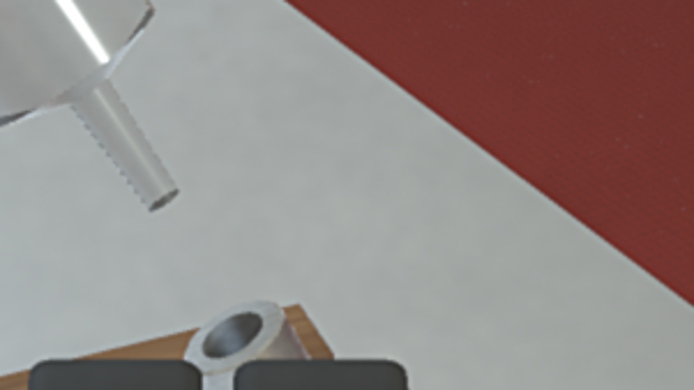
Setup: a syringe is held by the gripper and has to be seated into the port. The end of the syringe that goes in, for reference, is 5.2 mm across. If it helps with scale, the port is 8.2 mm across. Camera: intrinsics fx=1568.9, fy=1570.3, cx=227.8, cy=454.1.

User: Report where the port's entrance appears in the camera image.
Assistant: (232, 335)
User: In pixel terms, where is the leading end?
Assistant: (164, 200)
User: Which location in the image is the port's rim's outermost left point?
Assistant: (202, 353)
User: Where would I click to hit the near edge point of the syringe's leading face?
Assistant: (166, 204)
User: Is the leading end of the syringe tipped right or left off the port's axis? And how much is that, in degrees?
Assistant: right, 3°
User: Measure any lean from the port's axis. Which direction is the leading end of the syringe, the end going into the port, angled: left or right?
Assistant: right
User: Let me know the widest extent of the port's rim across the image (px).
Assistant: 69 px
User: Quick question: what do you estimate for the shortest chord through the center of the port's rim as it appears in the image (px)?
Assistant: 34 px
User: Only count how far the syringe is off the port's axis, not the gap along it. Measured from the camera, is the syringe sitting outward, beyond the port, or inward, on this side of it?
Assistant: Outward
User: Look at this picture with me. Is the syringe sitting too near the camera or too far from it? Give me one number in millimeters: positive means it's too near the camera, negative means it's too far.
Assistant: -1 mm
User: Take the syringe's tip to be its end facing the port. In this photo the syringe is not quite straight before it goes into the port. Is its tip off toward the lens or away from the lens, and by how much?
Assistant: Toward the lens, 10°
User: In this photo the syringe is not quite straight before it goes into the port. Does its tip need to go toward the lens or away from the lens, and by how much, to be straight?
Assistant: Away from the lens, 10°
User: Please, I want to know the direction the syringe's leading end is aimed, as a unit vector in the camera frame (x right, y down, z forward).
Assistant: [0.54, 0.74, 0.39]
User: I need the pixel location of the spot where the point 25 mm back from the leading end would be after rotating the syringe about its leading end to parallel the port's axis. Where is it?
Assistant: (48, 11)
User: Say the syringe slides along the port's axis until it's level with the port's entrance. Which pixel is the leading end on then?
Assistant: (239, 324)
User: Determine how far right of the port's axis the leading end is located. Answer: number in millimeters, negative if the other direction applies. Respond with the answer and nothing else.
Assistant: 1
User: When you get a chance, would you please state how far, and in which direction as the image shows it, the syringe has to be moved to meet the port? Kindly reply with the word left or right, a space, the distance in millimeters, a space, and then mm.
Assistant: left 1 mm
